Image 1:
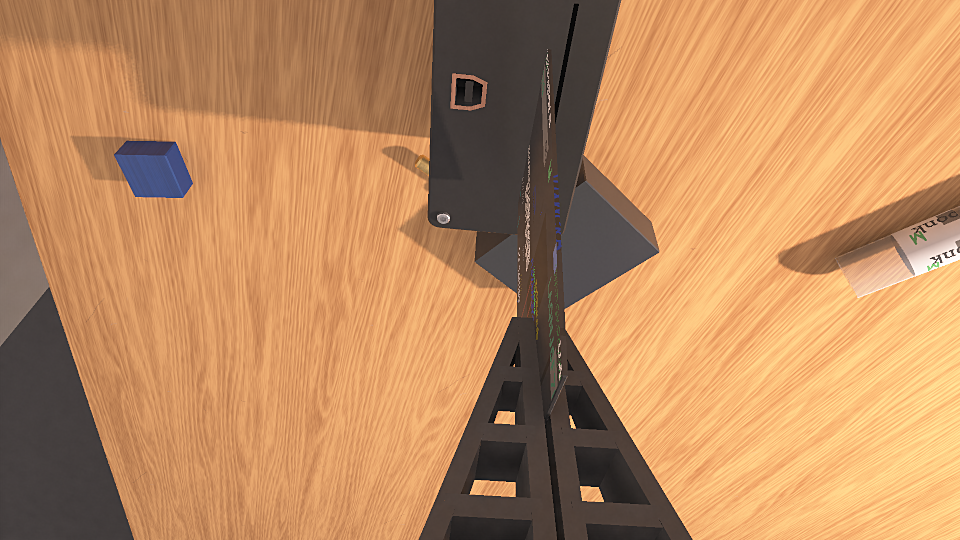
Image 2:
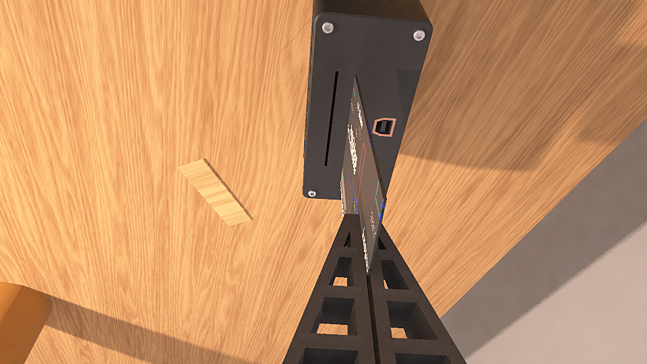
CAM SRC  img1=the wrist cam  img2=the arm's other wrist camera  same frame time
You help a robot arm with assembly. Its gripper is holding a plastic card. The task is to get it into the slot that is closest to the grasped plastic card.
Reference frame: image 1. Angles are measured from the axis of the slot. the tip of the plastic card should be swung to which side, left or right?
left

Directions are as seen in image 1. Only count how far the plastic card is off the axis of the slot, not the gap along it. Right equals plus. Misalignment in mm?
-7.8 mm

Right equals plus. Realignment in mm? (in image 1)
7.8 mm

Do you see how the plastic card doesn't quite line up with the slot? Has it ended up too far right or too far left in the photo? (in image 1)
It's ended up too far left.

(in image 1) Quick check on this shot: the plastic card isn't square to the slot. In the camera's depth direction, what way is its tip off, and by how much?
Toward the camera, 10°

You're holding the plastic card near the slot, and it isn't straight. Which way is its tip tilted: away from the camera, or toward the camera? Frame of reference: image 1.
toward

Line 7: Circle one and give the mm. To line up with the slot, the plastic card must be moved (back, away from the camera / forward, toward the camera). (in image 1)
Forward, toward the camera, 2.5 mm
